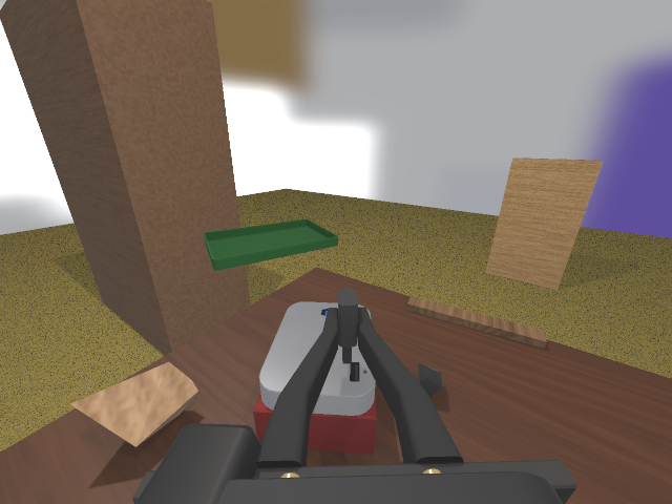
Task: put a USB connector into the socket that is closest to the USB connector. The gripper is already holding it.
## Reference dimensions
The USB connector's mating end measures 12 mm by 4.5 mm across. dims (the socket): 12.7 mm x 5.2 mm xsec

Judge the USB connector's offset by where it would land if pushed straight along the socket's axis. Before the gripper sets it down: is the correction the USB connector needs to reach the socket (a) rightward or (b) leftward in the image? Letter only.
a
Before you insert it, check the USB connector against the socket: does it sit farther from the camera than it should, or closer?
Farther
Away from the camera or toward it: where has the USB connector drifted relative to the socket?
Away from it
